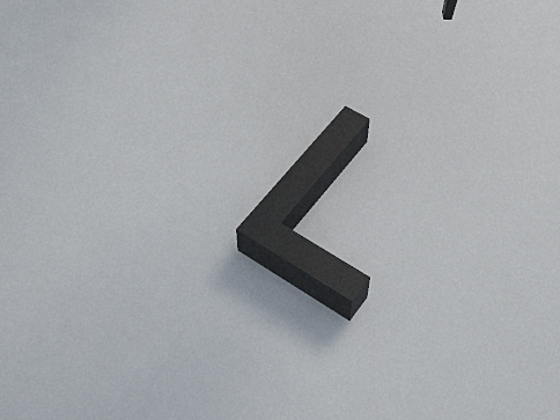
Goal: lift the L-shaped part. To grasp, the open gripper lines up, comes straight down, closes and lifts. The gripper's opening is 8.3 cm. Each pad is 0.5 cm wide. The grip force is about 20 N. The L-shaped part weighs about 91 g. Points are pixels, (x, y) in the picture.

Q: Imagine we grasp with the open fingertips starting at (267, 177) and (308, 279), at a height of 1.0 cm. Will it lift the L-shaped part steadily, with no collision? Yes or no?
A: No
